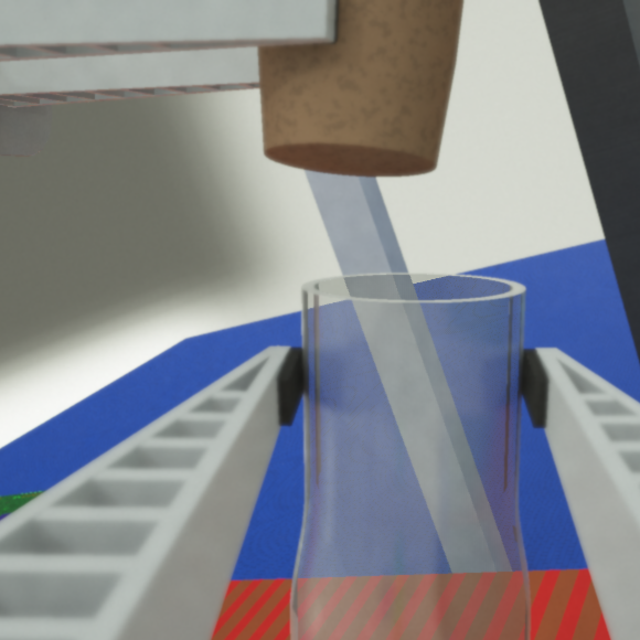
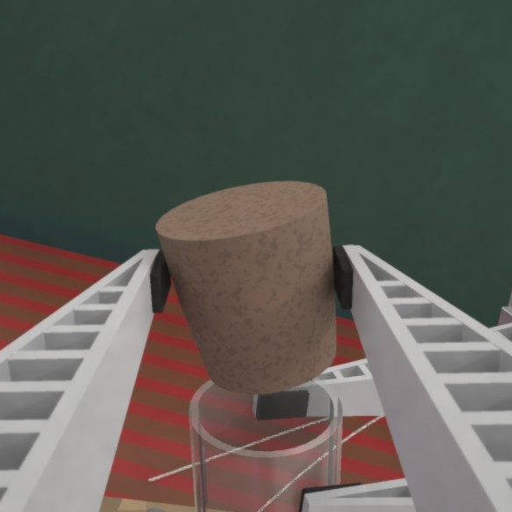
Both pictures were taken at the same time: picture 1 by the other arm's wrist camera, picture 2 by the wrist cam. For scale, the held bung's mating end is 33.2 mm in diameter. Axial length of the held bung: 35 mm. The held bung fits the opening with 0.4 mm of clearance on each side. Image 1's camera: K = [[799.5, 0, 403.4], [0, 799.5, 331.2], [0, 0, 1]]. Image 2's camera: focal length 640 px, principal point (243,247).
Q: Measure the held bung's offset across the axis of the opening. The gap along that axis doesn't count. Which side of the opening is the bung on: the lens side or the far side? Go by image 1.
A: the far side

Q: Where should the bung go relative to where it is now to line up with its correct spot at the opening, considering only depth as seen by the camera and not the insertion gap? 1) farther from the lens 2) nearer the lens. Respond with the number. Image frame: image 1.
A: 2

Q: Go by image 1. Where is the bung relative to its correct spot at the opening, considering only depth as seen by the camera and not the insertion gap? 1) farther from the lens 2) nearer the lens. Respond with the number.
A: 1

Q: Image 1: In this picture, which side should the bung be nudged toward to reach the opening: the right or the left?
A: It should be nudged toward the right.

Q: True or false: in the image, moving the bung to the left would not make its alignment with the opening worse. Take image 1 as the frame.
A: False

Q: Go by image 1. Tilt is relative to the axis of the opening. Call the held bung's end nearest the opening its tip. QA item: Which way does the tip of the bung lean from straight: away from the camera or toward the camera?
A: The tip leans 9° toward the camera.

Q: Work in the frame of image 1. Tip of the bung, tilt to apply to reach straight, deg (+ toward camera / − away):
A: -9°

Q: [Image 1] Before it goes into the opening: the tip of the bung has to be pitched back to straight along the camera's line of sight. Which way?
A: Away from the lens

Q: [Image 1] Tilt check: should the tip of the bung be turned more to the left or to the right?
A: right

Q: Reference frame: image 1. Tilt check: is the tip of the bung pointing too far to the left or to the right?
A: left
